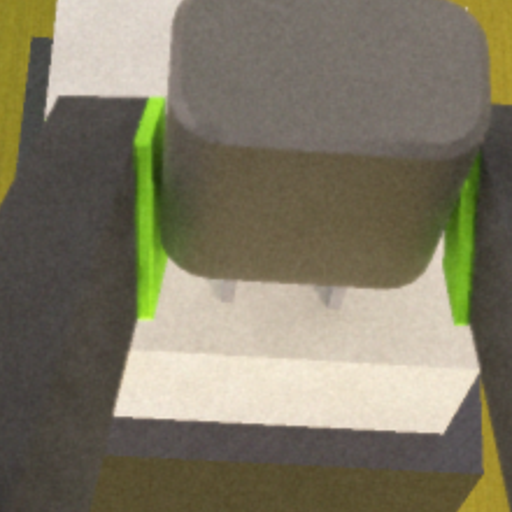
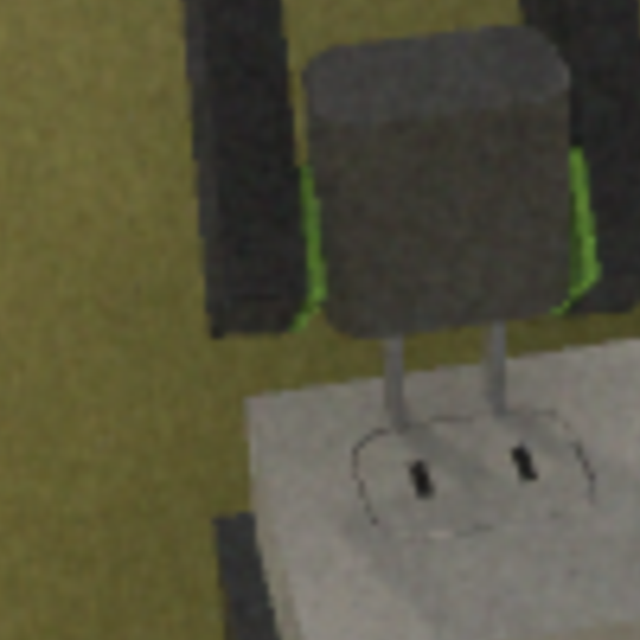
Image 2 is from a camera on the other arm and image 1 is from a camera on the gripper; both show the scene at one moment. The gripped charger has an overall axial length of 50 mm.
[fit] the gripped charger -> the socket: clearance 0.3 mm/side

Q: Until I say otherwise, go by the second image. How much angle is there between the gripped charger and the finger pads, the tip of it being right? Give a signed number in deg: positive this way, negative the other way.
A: 6
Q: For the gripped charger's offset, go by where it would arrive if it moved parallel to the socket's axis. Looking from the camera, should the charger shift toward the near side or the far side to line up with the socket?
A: Near side
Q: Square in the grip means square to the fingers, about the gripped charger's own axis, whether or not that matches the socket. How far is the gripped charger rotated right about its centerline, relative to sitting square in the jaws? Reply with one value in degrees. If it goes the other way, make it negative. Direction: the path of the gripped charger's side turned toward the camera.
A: 0
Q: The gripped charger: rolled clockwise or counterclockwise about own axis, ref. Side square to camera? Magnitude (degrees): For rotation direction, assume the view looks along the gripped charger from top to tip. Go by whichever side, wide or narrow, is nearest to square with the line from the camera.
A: Counterclockwise, 11 degrees
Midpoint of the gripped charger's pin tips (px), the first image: [280, 283]
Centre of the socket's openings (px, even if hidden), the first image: [276, 195]
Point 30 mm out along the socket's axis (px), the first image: [302, 66]
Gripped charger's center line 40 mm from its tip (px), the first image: [320, 114]
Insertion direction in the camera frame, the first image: [-0.12, 0.45, 0.89]
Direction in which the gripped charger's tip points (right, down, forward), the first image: [-0.12, 0.45, 0.89]
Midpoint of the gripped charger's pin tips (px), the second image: [445, 414]
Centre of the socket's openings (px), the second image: [472, 471]
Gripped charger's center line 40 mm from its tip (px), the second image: [437, 139]
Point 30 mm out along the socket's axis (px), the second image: [468, 267]
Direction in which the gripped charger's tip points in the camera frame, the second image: [0.05, 0.87, 0.48]
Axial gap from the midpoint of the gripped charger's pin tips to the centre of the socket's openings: 0.2 mm
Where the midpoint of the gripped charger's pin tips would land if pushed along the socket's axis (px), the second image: [445, 414]
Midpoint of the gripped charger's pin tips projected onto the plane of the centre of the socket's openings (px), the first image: [280, 283]
